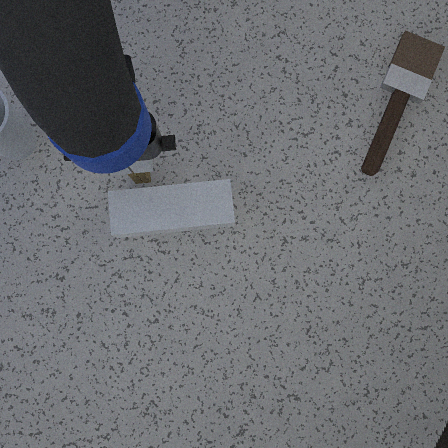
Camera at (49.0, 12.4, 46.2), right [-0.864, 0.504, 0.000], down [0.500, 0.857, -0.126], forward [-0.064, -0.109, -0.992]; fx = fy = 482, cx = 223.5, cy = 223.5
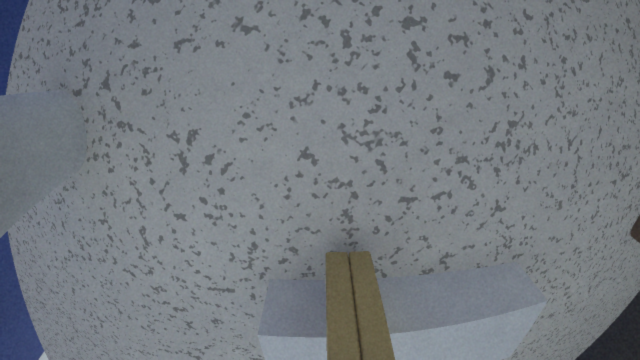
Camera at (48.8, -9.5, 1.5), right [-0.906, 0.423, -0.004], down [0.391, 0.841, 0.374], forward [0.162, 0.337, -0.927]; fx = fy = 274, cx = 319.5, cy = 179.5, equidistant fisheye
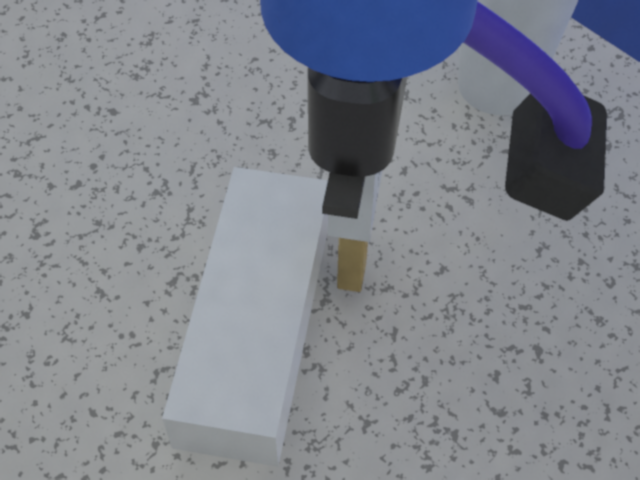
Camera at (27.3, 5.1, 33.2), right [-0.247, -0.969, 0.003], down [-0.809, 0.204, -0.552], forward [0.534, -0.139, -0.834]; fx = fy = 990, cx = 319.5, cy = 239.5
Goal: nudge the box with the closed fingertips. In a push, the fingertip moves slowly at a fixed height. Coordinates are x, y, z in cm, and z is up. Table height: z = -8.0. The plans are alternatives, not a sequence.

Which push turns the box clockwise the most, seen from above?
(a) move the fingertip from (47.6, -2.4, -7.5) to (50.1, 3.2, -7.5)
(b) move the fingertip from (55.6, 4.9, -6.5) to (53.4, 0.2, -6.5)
(b)
